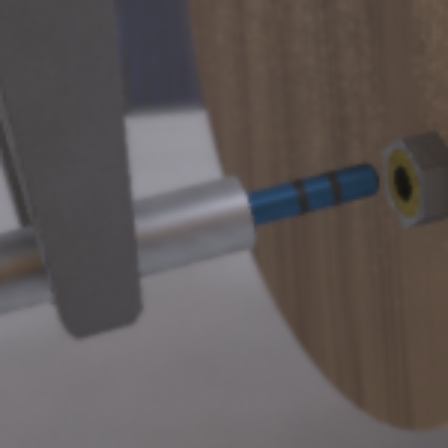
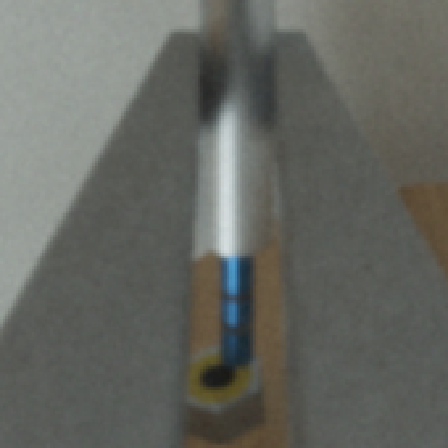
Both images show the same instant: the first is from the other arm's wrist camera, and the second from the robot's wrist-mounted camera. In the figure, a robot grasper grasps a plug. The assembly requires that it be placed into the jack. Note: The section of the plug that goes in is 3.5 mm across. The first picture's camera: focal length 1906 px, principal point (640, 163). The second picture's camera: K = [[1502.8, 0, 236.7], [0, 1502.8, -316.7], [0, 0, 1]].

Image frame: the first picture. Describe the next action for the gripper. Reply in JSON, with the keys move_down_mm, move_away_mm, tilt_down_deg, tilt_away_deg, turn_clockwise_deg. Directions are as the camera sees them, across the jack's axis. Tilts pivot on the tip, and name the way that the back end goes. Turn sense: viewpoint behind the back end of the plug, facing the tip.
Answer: {"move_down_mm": 1.2, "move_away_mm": -1.9, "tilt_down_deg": -2, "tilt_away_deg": -8, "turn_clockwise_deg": 0}
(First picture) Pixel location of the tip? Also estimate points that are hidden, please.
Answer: (375, 177)
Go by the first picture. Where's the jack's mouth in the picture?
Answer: (403, 183)
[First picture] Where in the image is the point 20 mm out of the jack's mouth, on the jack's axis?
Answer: (217, 223)
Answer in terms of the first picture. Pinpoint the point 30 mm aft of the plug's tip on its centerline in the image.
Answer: (79, 253)
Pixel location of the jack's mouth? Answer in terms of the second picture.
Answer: (217, 377)
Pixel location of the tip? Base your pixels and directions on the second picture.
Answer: (237, 361)
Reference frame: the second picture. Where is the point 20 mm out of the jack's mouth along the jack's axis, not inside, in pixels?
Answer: (193, 207)
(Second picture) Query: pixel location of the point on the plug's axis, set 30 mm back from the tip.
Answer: (237, 84)
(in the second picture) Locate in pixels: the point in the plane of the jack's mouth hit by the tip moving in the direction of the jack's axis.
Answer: (239, 378)
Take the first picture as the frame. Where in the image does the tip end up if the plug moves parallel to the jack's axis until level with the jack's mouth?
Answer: (392, 173)
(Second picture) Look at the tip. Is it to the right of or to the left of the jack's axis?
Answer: Right
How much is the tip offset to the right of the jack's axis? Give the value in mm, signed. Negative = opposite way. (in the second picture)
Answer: 2.2
